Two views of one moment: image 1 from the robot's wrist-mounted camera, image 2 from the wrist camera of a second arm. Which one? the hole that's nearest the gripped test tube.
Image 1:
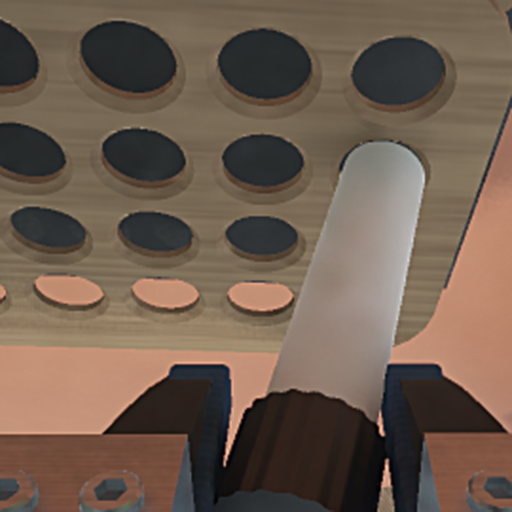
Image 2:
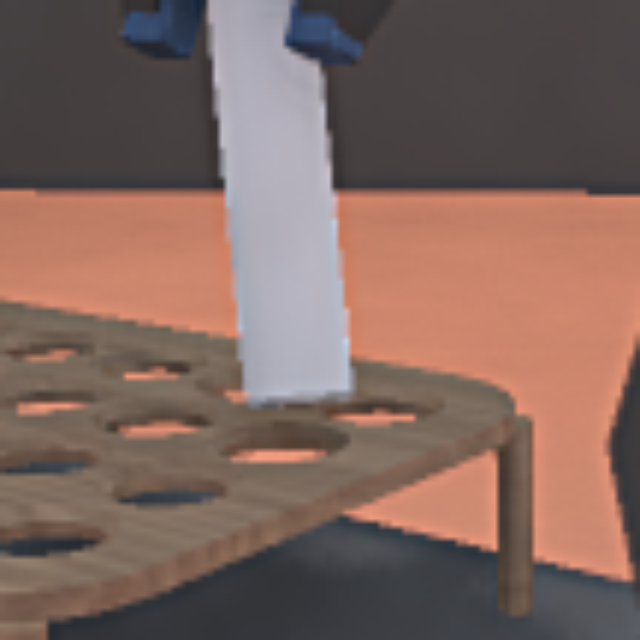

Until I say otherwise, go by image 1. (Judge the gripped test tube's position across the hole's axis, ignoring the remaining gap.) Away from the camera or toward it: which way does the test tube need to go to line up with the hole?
away
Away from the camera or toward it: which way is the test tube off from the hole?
toward
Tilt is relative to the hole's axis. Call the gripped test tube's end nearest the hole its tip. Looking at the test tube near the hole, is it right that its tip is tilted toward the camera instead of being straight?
No
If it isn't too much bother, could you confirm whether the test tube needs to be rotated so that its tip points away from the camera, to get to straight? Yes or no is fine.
No
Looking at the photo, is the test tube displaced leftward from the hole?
No
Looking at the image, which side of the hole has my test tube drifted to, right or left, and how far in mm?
Right, 0.8 mm
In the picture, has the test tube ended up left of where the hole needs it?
No
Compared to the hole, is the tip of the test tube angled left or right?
Right.
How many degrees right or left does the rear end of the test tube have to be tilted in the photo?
11° right.
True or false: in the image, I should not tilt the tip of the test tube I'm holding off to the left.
False
